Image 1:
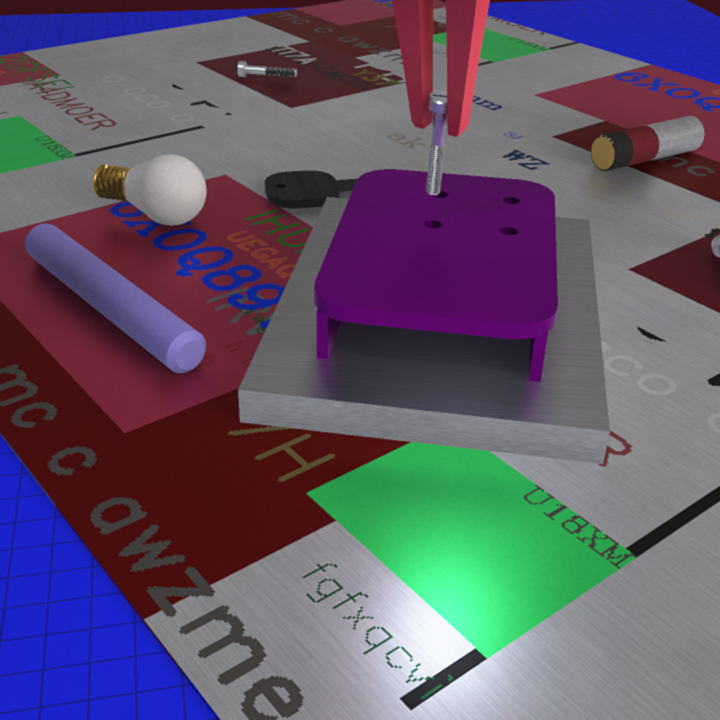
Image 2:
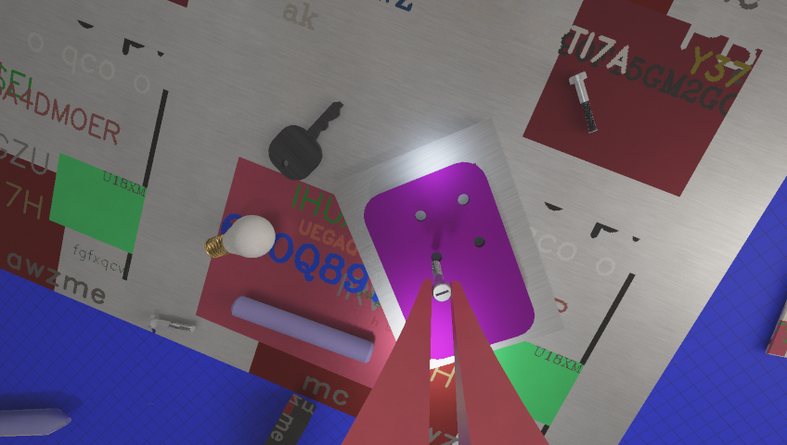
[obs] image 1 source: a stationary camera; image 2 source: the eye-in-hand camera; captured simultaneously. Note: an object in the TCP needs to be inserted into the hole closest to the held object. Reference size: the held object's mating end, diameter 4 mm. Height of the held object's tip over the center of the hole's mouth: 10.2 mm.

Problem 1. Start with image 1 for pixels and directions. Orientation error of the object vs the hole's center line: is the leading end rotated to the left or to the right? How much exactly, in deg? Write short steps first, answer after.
Leading end at [432, 191]
20 mm back along its center line: [439, 126]
If it were straight, that would be at [437, 122]
The difference has a component of 2.1 px to the right
At about 3.73 px/mm, that's 2.1 / 3.73 = 0.6 mm
Its rear end leans asin(0.6 / 20) = 2° that way, so its leading end points to the left
=> Left, 2°
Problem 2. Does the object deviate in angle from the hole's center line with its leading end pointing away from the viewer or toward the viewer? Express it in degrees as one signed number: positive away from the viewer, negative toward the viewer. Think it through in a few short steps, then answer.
If it were straight, the object would be seen about 67° from end-on
It's seen about 59° from end-on
Its rear end leans 67 - 59 = 8° toward the viewer, so its leading end points away from the viewer
=> 8
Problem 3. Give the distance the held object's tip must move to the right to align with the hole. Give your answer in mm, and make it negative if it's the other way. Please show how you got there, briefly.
Leading end at [432, 191], hole at [433, 224]
Gap along the axis ≈ 10.2 mm
Pushed straight in, it lands at [430, 224]
Its miss has a component of 2.5 px to the left
Scale that way ≈ 3.49 px/mm
Offset = 2.5 / 3.49 = 0.7 mm
=> 0.7
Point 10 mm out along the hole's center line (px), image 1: [435, 191]
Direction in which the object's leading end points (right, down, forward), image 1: [-0.04, 0.76, 0.65]
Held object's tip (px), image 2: [435, 264]
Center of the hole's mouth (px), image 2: [436, 257]
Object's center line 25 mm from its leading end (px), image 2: [441, 288]
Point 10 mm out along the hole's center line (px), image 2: [436, 262]
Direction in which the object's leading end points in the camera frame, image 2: [0.02, -0.28, 0.96]
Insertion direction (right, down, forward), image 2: [0.11, -0.18, 0.98]
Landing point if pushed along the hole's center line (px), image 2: [435, 258]
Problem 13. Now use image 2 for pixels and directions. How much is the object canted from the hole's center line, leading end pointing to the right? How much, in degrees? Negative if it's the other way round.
-4
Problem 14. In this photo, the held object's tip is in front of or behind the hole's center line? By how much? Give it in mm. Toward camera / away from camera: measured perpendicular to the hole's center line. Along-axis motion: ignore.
Behind, 0.6 mm
